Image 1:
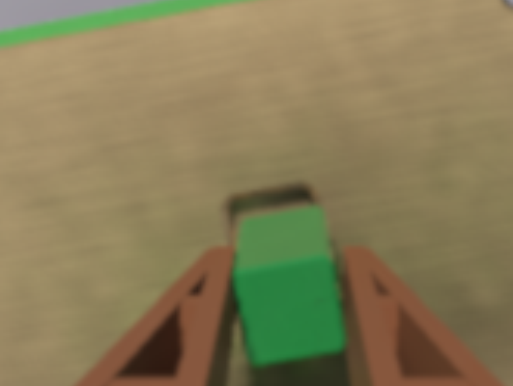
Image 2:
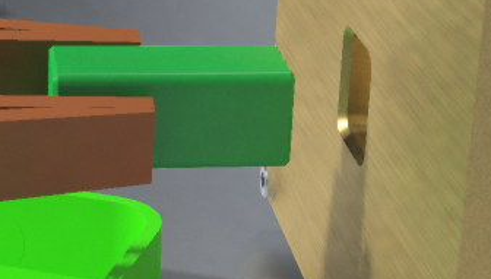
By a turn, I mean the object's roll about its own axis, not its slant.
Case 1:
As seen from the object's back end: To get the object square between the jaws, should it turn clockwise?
Yes

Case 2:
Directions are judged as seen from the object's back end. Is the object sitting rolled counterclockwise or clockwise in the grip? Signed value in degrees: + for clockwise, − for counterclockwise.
-10
